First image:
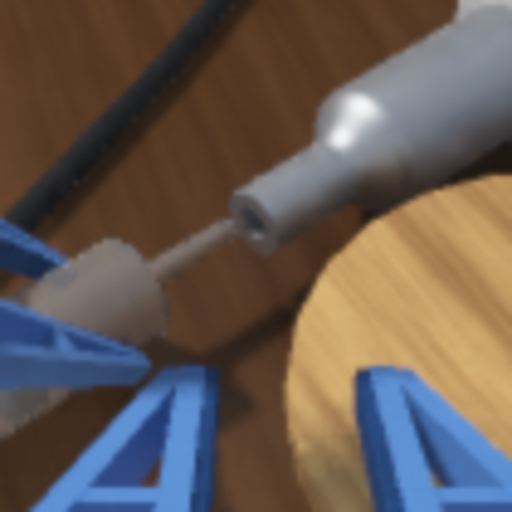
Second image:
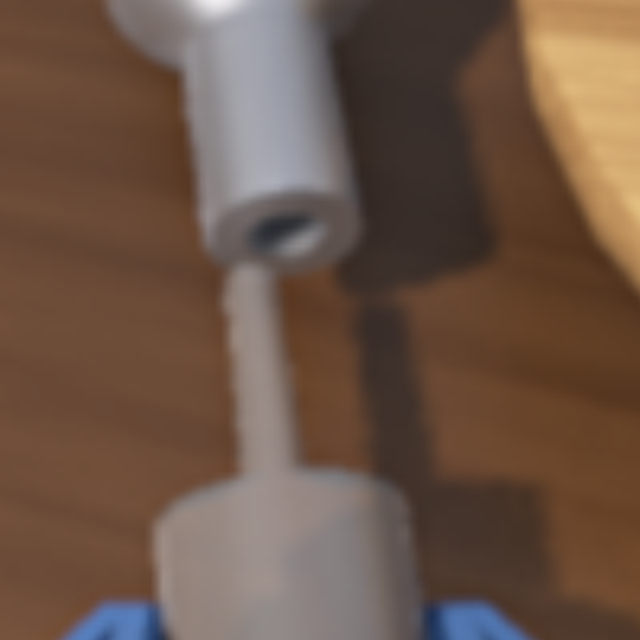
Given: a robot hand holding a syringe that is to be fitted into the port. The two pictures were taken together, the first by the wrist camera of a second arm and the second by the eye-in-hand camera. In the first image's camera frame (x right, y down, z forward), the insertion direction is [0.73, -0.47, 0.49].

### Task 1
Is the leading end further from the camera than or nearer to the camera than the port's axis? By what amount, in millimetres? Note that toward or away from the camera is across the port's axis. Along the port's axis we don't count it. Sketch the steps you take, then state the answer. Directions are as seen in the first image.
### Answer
The first image: leading end at (230, 228), port at (253, 223)
The second image: leading end at (250, 278), port at (284, 235)
Let g be the gap along the axis, d the offset away from the first image's camera, and s the offset downward in the first image
s ≈ -1.6 mm
In the first image it looks 4.1 mm out along the axis: 0.87 g + 0.49 d = 4.1
In the second image it looks -3.5 mm across the axis (right is positive): -0.64 d + 0.77 s = -3.5
Solving: g = 2.7 mm, d = 3.5 mm
=> 3.5 mm further
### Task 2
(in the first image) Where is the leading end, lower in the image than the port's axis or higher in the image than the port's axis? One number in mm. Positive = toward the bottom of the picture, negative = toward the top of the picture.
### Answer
-1.6
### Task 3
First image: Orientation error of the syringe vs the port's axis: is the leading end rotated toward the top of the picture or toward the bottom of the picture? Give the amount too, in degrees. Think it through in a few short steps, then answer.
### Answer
Leading end at (230, 228)
30 mm back along its center line: (103, 306)
If it were straight, that would be at (105, 307)
The difference has a component of 1.4 px toward the top of the picture
At about 5.61 px/mm, that's 1.4 / 5.61 = 0.2 mm
Its rear end leans asin(0.2 / 30) = 0° that way
=> 0 deg
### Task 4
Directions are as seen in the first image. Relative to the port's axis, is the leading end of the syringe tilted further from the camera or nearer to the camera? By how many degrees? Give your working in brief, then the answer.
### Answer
If it were straight, the syringe would be seen about 62° from end-on
It's seen about 62° from end-on
Its rear end leans 62 - 62 = 0°
=> 0 deg
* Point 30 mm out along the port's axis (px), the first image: (128, 303)
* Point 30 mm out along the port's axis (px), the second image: (335, 559)
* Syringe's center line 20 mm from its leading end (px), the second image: (276, 489)
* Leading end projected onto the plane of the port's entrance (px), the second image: (246, 252)
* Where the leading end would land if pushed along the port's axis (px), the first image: (240, 221)
